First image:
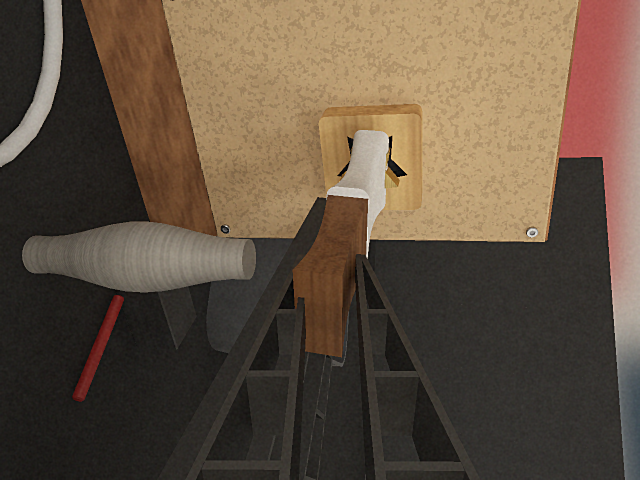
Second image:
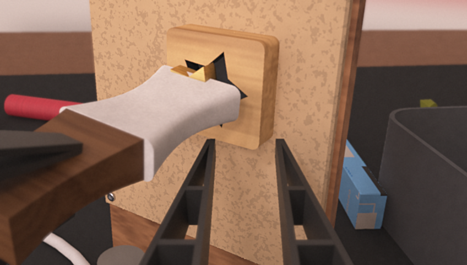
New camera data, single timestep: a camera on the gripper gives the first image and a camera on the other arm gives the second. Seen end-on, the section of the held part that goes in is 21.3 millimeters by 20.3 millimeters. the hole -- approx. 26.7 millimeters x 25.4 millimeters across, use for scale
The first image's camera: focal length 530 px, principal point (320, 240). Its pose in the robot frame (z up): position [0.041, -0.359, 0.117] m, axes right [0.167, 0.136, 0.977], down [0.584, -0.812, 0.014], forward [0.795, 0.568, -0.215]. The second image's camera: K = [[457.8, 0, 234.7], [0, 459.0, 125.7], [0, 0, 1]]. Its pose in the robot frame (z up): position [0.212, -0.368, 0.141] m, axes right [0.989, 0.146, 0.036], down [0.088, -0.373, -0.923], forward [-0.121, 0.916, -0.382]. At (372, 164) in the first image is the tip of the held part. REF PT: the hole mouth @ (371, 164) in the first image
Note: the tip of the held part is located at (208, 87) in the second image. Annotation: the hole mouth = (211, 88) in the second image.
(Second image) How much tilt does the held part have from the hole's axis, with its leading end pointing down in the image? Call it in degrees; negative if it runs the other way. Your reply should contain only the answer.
-3

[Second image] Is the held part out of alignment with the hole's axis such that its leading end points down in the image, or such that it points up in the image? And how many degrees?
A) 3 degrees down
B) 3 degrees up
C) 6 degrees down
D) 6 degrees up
B

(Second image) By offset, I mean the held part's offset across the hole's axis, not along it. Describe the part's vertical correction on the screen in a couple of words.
Move it down

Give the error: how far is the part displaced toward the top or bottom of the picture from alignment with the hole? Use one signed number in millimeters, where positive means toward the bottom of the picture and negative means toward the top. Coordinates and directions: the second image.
-1 mm

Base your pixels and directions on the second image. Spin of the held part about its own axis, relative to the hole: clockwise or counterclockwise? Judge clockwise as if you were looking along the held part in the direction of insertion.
Clockwise

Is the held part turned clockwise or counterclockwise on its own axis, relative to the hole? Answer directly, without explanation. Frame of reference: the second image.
Clockwise
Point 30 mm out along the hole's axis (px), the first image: (361, 203)
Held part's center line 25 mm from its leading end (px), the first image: (360, 196)
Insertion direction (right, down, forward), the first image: [0.19, -0.53, 0.83]
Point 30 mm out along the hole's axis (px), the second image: (154, 114)
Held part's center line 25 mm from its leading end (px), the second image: (161, 112)
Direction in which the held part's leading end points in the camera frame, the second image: [0.49, -0.36, 0.79]
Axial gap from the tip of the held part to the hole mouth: 1 mm
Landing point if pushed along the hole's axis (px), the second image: (210, 86)
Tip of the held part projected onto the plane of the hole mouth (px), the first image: (372, 163)

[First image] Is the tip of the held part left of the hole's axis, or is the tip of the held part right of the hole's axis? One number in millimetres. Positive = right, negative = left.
0

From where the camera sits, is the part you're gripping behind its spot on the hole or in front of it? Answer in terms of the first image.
In front

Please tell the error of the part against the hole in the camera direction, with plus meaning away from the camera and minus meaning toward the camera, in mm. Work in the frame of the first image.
-1 mm

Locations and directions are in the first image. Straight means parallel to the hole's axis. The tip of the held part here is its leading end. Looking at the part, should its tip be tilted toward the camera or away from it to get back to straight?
away

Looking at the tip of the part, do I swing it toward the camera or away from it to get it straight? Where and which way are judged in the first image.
Away
